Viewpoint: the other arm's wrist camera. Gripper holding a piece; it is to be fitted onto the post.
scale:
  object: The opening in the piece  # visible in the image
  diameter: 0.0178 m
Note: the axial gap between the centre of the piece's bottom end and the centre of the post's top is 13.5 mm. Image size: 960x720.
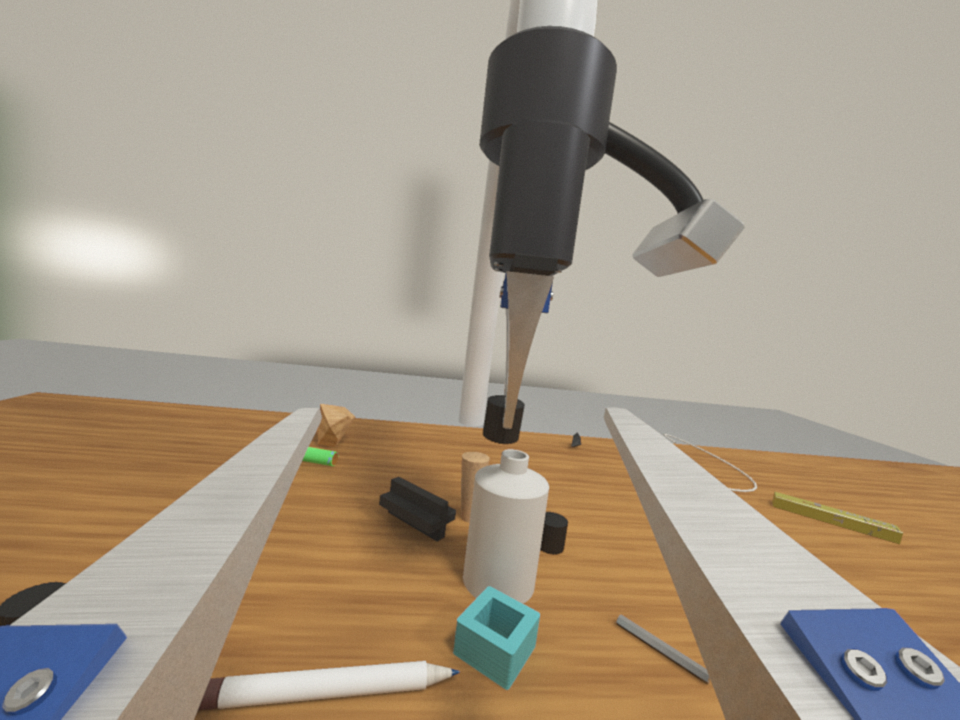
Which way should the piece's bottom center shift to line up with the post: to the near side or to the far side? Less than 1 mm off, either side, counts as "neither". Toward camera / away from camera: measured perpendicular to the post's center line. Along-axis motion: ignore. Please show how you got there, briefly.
Bottom at (500, 435), post at (515, 454)
Gap along the axis ≈ 13.5 mm
Pushed straight on, it lands at (497, 457)
Its miss has a component of 5.4 px to the near side
Scale that way ≈ 0.59 px/mm
Offset = 5.4 / 0.59 = 9.2 mm
Answer: far side
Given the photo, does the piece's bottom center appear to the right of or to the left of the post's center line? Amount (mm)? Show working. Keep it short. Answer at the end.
Bottom at (500, 435), post at (515, 454)
Gap along the axis ≈ 13.5 mm
Pushed straight on, it lands at (497, 457)
Its miss has a component of 17.0 px left
Scale that way ≈ 1.64 px/mm
Offset = 17.0 / 1.64 = 10.4 mm
Answer: left, 10.4 mm
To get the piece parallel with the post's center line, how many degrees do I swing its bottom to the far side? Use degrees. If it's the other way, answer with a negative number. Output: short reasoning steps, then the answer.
If it were straight, the piece would be seen about 72° from end-on
It's seen about 66° from end-on
Its upper end leans 72 - 66 = 6° to the near side, so its bottom points to the far side
Answer: -6
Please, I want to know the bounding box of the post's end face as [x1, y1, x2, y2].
[501, 449, 528, 459]
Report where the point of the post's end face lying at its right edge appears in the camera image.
(528, 456)
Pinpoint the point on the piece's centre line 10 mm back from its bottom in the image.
(503, 420)
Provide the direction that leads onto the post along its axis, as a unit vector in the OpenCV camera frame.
[-0.11, 0.98, 0.14]
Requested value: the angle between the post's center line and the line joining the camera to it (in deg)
70°
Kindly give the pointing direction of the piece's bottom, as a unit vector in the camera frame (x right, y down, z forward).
[-0.14, 0.96, 0.24]
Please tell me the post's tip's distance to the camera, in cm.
25.7 cm
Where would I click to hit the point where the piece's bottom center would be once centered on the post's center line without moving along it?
(517, 433)
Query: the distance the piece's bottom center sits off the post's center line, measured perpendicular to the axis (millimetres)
13.8 mm
